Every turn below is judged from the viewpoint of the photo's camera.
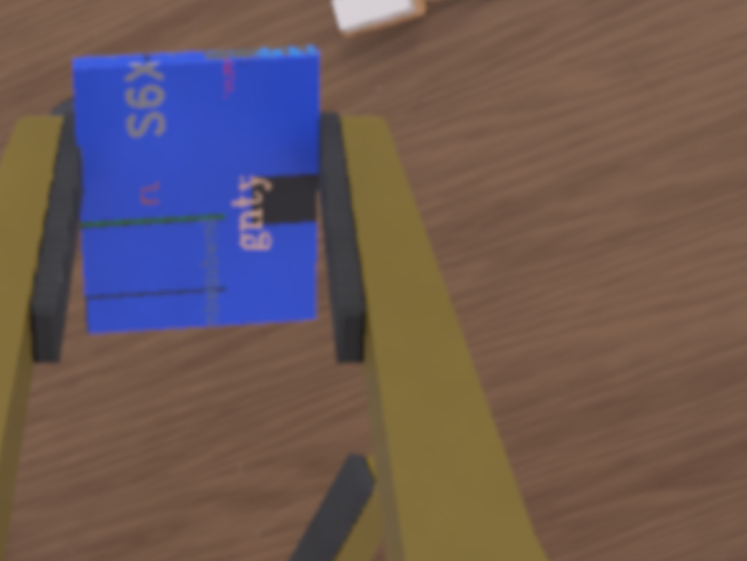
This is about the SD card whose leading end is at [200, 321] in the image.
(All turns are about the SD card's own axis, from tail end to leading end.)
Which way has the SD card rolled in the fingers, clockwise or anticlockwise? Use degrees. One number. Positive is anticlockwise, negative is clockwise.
+5

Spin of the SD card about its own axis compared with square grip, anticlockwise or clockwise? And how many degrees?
5° anticlockwise
